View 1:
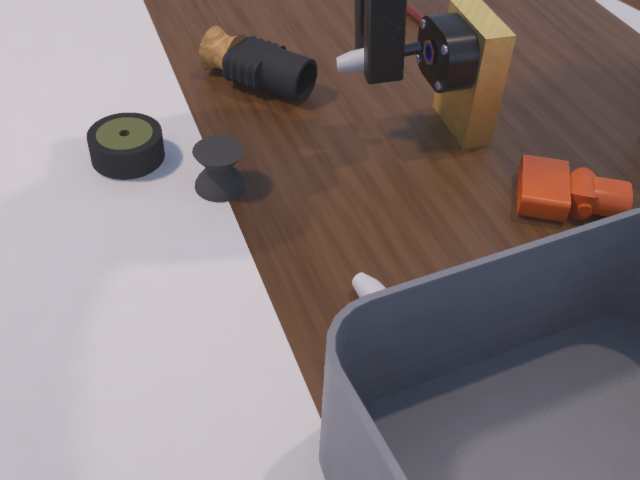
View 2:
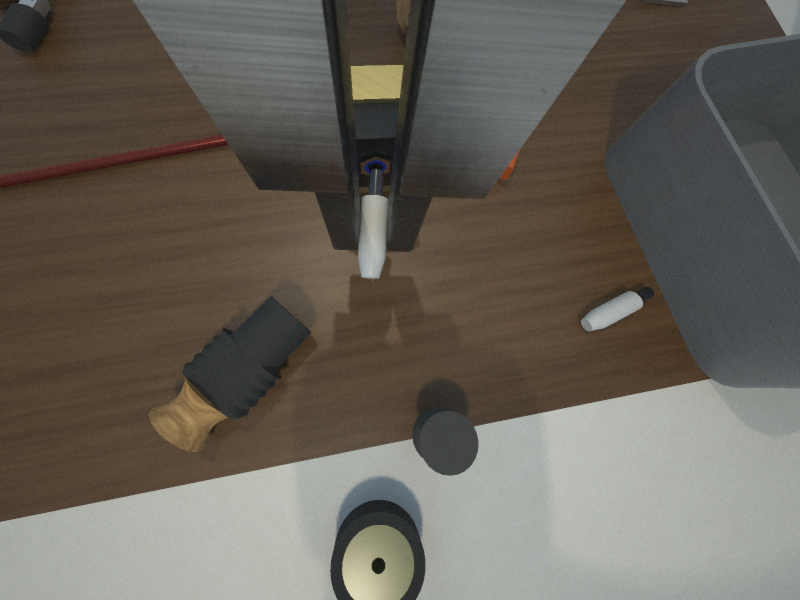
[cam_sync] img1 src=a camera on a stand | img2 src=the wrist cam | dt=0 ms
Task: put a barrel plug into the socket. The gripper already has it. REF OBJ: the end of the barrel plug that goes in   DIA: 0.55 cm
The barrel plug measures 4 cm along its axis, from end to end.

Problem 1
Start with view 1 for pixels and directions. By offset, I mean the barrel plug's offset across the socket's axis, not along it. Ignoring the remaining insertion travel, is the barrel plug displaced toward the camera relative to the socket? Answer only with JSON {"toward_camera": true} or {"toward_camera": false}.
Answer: {"toward_camera": true}
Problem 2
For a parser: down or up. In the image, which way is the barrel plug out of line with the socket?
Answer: up
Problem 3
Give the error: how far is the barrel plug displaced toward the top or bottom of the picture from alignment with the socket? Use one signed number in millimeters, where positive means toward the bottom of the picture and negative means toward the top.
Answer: -3 mm
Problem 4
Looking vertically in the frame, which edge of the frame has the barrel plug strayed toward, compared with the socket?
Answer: The top edge
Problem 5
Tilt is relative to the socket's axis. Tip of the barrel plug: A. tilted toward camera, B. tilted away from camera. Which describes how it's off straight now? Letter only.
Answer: A
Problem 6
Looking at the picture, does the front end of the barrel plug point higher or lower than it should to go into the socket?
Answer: higher
